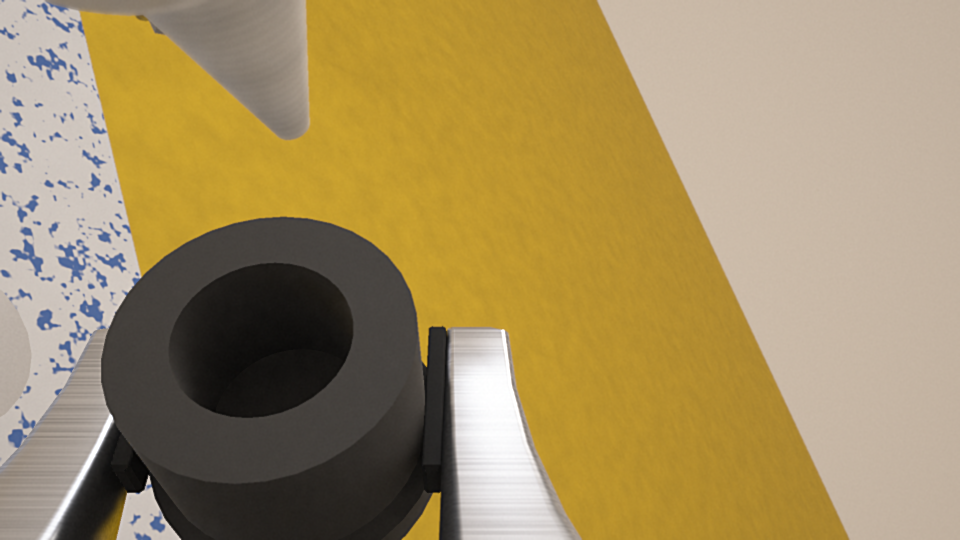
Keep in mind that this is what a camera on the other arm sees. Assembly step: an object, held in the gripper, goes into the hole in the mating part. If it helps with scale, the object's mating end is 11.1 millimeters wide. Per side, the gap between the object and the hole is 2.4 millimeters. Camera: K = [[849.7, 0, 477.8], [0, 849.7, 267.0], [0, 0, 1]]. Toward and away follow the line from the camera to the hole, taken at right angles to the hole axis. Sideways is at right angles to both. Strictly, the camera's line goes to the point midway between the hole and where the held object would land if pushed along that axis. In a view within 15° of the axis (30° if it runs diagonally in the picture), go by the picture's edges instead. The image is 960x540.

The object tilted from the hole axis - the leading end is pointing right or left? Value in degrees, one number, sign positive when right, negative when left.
9

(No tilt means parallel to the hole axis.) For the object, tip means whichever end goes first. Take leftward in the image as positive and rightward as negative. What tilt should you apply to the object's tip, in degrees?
9°

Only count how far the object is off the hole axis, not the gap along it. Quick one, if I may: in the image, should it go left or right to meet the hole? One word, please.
left

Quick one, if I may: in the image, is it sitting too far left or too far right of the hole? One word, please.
right

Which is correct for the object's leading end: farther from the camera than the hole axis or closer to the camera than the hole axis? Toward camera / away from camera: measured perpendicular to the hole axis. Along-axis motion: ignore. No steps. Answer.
Closer

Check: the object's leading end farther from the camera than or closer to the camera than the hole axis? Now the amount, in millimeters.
Closer, 2.9 mm

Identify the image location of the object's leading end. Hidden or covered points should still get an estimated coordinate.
(292, 126)

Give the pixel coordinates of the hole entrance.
(261, 335)

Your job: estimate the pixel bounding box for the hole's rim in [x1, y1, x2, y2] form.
[168, 263, 353, 417]

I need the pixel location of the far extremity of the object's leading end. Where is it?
(288, 115)

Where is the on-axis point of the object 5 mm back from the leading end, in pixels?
(264, 67)

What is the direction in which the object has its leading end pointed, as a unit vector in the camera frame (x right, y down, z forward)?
[0.14, 0.56, 0.82]

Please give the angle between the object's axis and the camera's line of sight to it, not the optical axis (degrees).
48°

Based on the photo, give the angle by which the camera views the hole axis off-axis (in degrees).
35°

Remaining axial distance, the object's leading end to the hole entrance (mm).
25.1 mm

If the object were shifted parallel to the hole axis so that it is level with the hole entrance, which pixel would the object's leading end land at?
(342, 339)

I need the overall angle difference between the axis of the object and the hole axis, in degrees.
9°
